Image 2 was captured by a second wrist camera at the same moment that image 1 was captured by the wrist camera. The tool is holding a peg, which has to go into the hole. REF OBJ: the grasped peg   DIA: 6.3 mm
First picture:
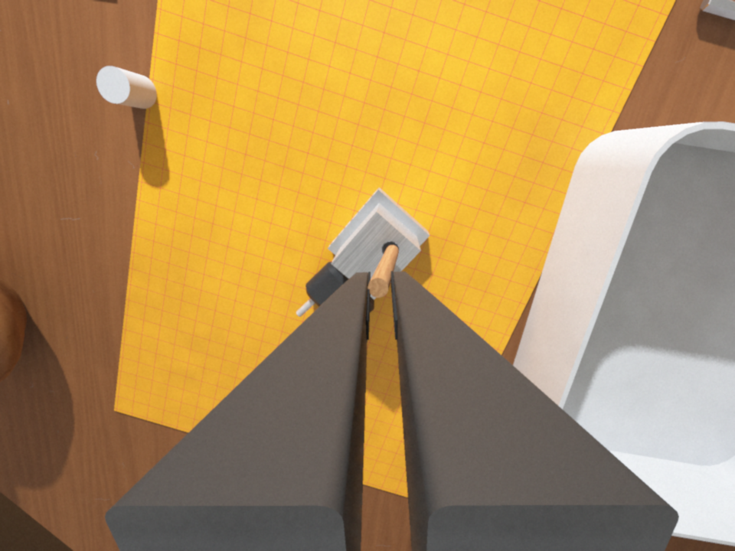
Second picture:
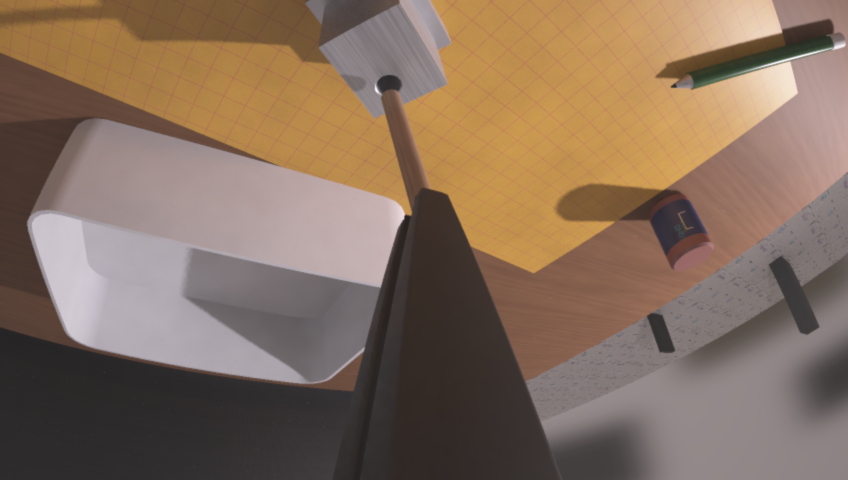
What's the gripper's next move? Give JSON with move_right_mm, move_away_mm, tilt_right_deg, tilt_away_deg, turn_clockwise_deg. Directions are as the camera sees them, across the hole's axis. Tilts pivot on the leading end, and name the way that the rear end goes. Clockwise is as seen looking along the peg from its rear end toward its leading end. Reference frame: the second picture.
{"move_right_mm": -0.2, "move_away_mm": -1.1, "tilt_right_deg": -6, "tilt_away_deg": 1, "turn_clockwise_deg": 0}
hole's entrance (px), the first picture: (390, 250)
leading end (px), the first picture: (392, 251)
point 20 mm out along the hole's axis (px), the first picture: (390, 261)
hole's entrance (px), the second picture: (388, 86)
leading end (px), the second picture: (390, 97)
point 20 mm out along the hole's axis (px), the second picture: (392, 123)
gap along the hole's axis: 5.3 mm
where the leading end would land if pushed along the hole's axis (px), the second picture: (389, 88)
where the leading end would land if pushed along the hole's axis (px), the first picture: (392, 248)

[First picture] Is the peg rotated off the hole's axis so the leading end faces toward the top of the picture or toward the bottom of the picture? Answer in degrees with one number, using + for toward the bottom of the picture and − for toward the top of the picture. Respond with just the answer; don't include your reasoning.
5

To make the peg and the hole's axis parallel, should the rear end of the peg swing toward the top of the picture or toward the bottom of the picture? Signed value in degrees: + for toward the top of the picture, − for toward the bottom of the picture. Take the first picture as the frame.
-5
